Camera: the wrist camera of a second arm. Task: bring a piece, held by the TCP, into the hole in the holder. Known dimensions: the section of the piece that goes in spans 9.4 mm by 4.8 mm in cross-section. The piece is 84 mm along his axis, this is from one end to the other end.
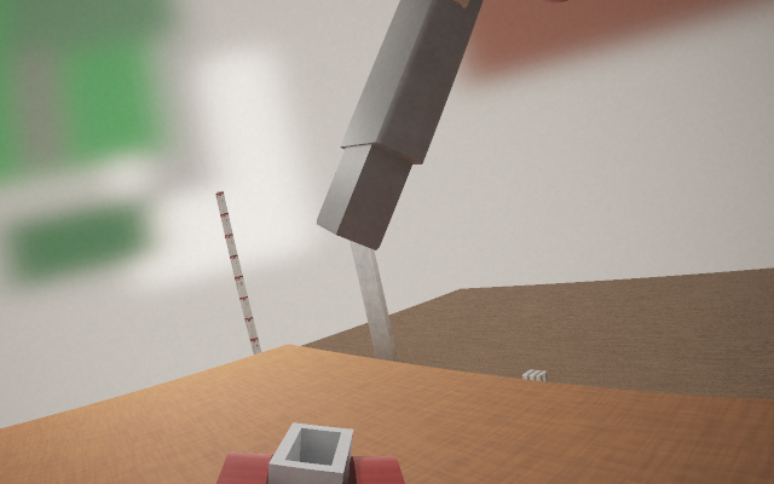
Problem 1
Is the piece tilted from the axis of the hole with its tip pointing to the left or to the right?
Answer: left
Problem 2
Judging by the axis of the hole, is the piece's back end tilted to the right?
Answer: yes
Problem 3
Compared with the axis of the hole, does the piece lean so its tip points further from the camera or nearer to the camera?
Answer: further
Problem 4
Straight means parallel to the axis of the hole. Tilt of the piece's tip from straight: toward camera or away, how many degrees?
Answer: Away, 3°
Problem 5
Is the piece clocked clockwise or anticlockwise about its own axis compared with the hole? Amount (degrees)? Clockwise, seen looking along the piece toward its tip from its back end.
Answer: anticlockwise, 23°
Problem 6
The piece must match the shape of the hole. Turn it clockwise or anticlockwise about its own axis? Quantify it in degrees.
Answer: clockwise, 23°
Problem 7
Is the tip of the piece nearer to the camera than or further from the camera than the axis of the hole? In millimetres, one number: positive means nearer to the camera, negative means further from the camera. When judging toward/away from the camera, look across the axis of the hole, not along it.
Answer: -0.9
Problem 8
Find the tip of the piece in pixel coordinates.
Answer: [344, 236]
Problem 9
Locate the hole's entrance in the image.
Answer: [315, 445]
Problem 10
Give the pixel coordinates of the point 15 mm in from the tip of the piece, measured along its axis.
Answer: [394, 111]
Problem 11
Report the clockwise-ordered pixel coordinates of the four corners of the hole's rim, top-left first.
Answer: [301, 427], [341, 432], [331, 465], [284, 459]
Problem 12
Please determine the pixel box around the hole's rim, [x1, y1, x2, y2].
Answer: [284, 427, 341, 465]
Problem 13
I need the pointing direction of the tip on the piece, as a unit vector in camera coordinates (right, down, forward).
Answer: [-0.37, 0.92, 0.11]
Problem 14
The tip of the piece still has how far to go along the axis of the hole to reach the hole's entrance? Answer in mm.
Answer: 24.0 mm
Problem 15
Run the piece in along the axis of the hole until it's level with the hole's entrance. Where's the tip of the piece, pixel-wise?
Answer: [330, 443]
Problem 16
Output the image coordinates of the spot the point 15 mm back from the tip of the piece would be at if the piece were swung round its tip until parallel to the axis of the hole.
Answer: [351, 103]
